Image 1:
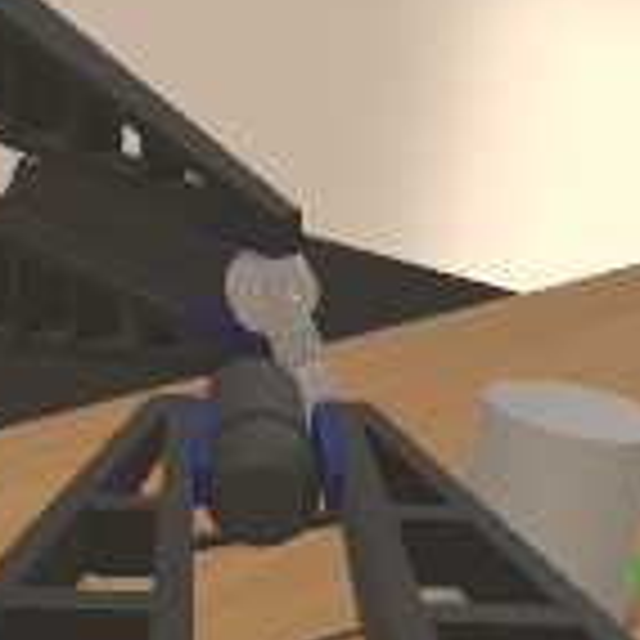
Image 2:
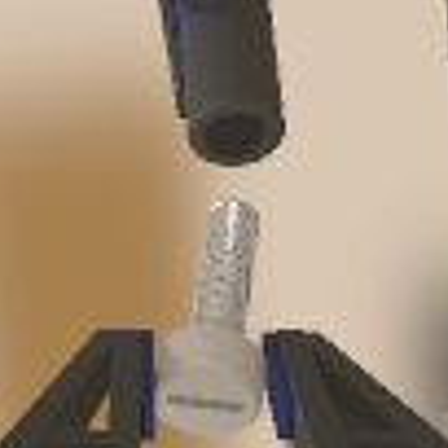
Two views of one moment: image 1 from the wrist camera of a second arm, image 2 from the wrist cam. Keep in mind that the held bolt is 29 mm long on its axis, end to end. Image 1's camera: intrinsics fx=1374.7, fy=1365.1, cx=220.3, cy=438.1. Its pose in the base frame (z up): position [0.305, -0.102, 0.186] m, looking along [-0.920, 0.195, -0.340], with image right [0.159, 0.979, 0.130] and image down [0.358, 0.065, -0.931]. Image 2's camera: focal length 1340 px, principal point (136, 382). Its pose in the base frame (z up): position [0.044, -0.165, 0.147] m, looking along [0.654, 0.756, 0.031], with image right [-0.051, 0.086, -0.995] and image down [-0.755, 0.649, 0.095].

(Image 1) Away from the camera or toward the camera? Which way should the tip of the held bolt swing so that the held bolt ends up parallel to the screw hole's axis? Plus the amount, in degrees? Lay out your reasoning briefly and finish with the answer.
Tip at (315, 386)
20 mm back along its center line: (280, 308)
If it were straight, that would be at (303, 334)
The difference has a component of 31.1 px toward the camera
At about 7.36 px/mm, that's 31.1 / 7.36 = 4.2 mm
Its tail end leans asin(4.2 / 20) = 12° that way, so its tip points away from the camera
So: toward, 12 degrees
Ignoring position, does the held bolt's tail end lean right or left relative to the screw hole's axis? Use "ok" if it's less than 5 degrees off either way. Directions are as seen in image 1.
left
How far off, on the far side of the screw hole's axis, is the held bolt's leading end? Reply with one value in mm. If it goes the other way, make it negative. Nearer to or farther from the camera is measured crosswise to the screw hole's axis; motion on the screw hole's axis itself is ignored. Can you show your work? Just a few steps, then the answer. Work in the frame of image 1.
Image 1: tip at (315, 386), screw hole at (253, 402)
Image 2: tip at (234, 217), screw hole at (236, 136)
Let g be the gap along the axis, d the offset away from image 1's camera, and s the offset to the right in image 1
s ≈ 7.2 mm
In image 1 it looks 1.1 mm out along the axis: 0.35 g - 0.93 d + 0.06 s = 1.1
In image 2 it looks 9.2 mm out along the axis: 0.74 g + 0.23 d + 0.64 s = 9.2
Solving: g = 5.8 mm, d = 1.4 mm
So: 1.4
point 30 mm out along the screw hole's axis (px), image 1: (245, 323)
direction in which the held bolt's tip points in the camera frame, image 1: [0.17, 0.54, -0.83]
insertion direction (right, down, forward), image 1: [0.01, 0.38, -0.93]
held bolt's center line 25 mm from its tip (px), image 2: (209, 377)
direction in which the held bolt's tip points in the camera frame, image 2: [0.15, -0.73, 0.66]
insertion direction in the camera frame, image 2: [-0.03, -0.84, 0.54]
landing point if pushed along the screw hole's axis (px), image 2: (231, 179)
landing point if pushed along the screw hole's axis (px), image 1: (318, 403)
